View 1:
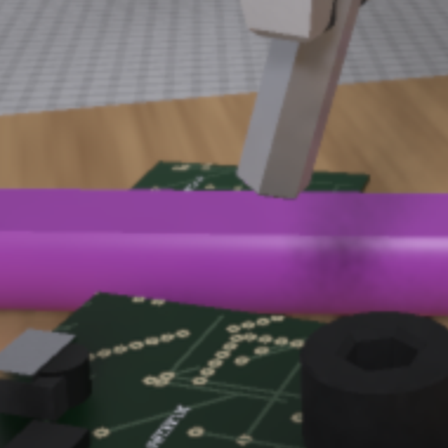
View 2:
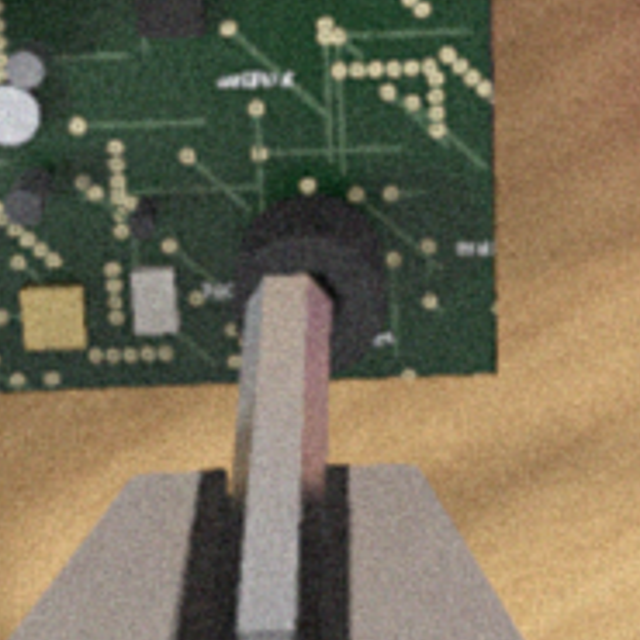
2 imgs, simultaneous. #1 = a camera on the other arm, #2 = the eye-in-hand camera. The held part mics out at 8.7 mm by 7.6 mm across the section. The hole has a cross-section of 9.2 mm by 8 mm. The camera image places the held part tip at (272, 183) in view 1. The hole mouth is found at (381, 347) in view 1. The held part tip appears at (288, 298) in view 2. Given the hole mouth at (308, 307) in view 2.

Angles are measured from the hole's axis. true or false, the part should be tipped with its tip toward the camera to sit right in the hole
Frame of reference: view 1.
true
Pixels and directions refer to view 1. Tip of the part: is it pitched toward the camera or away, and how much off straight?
Away, 7°
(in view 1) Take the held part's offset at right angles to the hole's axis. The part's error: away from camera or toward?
Away from the camera.
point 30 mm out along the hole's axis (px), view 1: (379, 111)
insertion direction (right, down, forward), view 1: [-0.01, 0.96, 0.29]
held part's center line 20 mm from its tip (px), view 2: (279, 470)
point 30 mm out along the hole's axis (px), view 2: (301, 470)
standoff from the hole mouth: 20.3 mm
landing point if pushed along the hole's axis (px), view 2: (295, 211)
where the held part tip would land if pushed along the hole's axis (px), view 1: (277, 337)
